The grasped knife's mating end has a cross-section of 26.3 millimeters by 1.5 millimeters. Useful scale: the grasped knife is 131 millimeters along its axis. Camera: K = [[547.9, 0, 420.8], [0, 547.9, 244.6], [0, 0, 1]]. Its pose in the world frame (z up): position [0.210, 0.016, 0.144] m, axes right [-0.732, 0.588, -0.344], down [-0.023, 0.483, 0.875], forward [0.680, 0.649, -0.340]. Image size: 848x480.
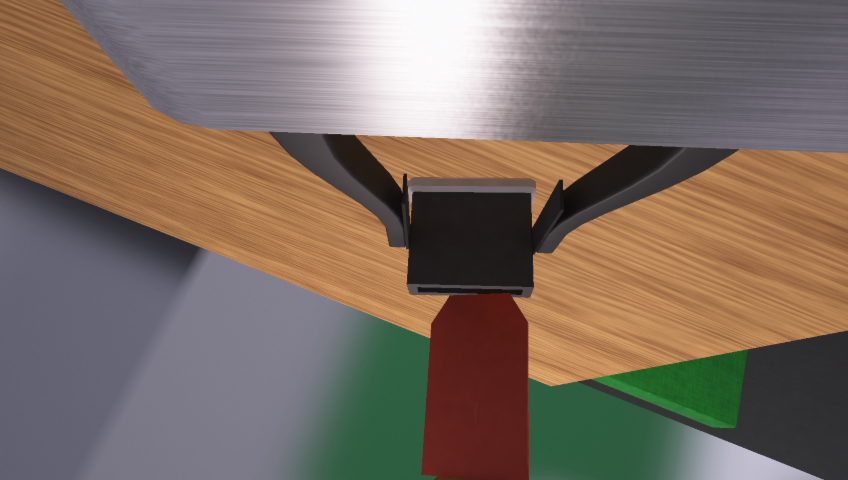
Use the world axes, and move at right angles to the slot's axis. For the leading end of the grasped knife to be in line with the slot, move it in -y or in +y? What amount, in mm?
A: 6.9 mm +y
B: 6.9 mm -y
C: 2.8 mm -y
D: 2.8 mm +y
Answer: D

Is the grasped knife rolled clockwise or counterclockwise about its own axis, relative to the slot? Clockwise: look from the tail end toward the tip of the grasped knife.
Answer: counterclockwise

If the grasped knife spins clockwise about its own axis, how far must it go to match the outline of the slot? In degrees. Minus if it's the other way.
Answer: 16.2

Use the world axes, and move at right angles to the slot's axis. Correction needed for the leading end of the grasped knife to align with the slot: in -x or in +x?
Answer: +x

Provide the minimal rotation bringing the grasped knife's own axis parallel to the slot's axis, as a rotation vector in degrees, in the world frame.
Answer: [-1, -1, 0]

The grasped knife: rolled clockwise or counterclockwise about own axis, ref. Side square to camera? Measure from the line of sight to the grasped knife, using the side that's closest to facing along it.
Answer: counterclockwise

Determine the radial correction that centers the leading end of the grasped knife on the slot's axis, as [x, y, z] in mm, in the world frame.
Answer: [5.1, 2.8, 0.8]

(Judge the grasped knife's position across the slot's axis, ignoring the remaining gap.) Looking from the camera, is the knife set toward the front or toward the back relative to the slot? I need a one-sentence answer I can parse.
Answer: It is set toward the front.

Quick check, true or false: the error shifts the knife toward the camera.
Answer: True

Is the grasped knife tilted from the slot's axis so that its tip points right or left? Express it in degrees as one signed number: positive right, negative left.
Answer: 1.2
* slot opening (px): (469, 291)
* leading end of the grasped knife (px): (479, 294)
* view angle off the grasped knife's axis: 72.4°
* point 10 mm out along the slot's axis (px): (468, 325)
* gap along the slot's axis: 2.6 mm
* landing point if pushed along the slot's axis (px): (479, 285)
